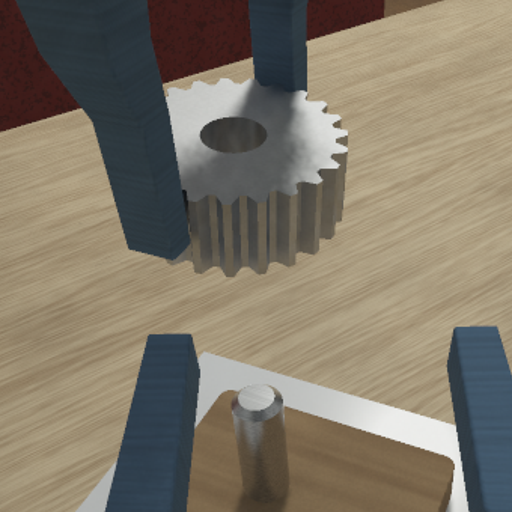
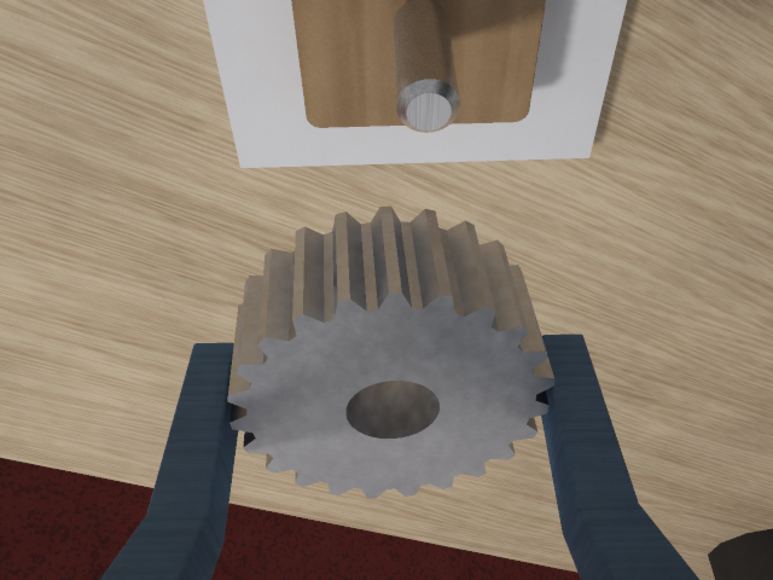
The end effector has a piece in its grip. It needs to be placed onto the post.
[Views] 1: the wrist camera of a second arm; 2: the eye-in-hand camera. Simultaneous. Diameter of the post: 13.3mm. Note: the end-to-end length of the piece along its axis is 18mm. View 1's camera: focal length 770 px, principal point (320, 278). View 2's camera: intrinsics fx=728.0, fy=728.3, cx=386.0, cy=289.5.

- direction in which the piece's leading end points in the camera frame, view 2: [-0.07, -0.68, 0.73]
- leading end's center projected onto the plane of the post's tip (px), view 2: (380, 136)
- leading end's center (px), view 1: (236, 204)
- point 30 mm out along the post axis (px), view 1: (245, 306)
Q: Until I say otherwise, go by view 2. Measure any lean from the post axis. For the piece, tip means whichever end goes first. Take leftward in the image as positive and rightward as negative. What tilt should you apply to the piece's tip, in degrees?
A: -3°
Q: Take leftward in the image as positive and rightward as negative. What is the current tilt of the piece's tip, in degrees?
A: 3°
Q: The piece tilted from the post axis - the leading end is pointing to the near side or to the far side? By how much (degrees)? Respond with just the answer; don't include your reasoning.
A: far side, 6°
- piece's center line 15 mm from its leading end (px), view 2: (391, 393)
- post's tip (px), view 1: (256, 397)
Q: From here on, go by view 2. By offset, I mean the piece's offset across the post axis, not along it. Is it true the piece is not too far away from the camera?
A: No
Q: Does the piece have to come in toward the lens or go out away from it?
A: in
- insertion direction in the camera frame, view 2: [-0.02, -0.76, 0.65]
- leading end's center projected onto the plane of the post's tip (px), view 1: (254, 365)
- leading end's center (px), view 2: (384, 323)
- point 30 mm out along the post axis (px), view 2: (438, 212)
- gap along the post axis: 50.4 mm
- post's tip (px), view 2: (428, 112)
